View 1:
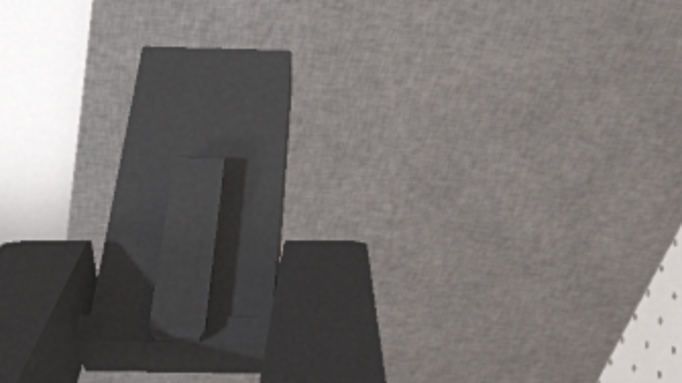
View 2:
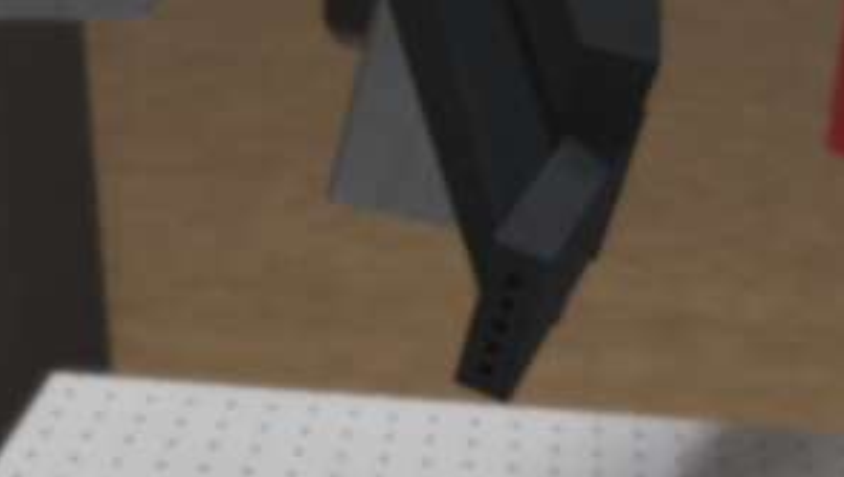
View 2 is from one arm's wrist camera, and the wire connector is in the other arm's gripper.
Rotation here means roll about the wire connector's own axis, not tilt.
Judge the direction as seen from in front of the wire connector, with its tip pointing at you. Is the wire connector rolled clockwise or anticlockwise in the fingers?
anticlockwise

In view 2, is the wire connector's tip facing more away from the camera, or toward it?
toward
